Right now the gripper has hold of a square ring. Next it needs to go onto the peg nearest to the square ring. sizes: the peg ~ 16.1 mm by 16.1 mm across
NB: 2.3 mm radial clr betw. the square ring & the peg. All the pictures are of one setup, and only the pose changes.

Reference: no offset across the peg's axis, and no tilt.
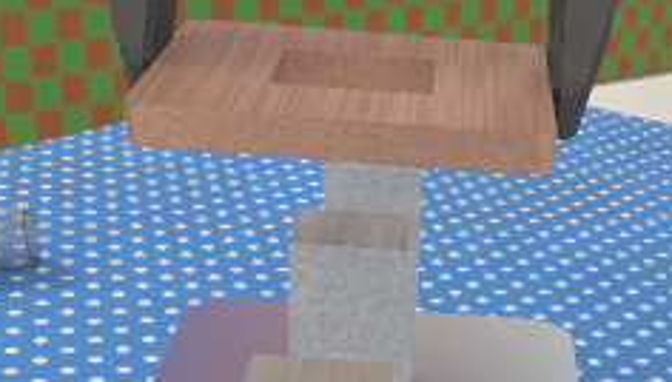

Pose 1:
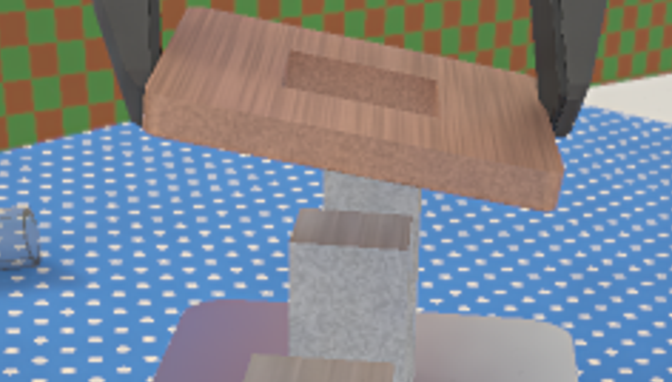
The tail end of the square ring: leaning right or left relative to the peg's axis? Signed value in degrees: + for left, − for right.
-8

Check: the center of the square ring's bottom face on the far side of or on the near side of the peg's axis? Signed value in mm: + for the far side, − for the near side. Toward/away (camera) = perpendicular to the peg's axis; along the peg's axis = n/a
2.7

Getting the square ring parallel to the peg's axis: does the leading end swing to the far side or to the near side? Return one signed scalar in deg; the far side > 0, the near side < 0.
-1

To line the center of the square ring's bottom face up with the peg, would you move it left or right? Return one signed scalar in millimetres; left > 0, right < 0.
0.4
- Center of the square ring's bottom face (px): [357, 121]

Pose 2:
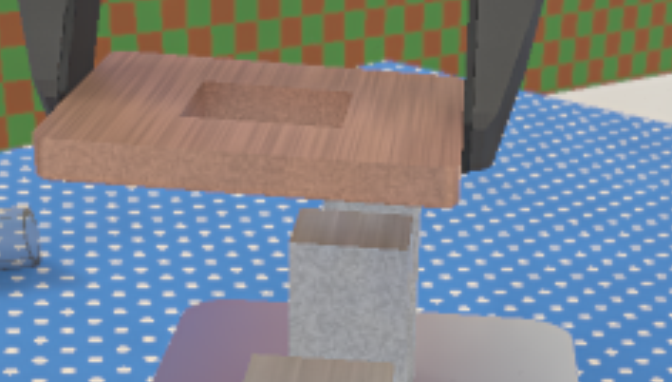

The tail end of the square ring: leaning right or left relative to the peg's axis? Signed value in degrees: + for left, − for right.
0

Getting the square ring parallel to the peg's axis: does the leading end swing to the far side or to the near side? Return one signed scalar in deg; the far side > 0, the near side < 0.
0

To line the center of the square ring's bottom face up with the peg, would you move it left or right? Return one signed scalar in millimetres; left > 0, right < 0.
-11.2
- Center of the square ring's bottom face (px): [270, 142]

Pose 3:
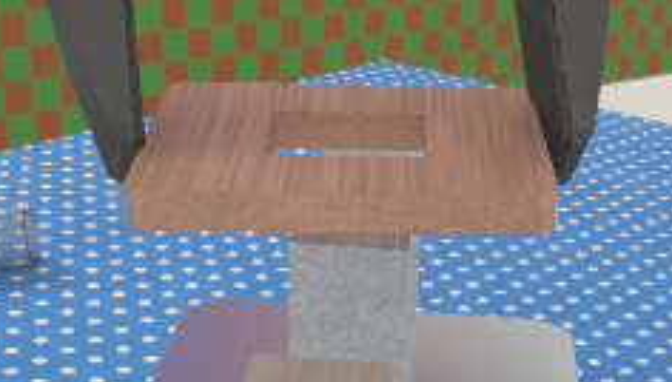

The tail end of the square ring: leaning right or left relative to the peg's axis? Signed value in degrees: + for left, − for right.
3

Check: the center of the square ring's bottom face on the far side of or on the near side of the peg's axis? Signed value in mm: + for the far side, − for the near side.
-5.6

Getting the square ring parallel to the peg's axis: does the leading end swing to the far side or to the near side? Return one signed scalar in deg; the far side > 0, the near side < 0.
-1

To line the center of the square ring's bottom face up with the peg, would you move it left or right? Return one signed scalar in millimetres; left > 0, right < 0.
-0.7
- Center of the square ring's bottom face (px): [349, 171]
